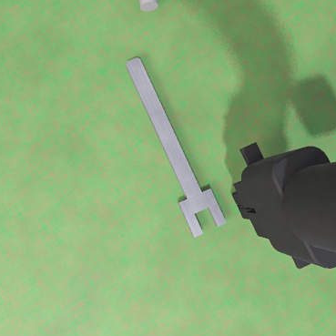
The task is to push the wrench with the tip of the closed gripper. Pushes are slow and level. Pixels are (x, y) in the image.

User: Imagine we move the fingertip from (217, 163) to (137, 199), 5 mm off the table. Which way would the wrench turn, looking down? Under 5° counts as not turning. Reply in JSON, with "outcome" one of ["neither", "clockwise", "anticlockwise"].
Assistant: {"outcome": "clockwise"}
